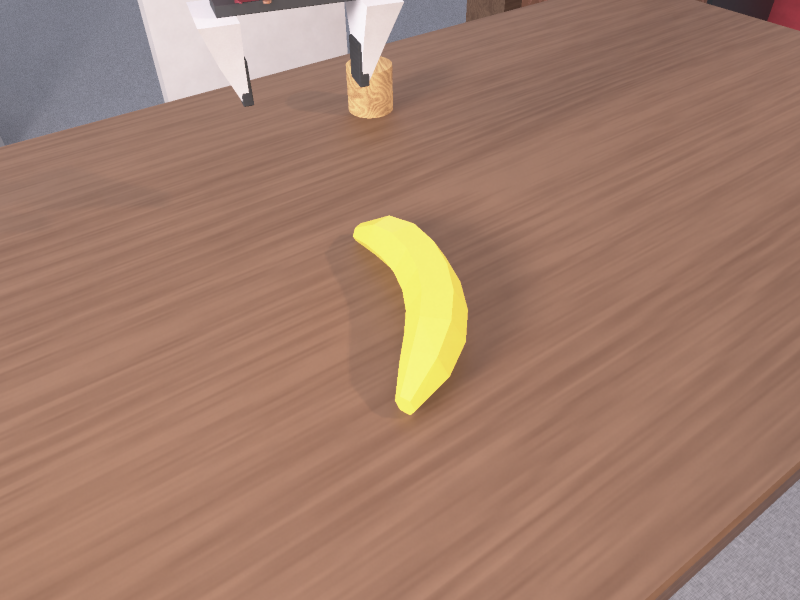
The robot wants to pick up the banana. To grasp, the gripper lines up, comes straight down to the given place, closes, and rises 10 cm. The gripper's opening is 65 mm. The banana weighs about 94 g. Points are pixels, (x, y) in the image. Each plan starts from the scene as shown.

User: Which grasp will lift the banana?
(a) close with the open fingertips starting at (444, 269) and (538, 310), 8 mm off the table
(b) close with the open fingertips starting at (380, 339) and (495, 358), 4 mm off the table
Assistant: (b)
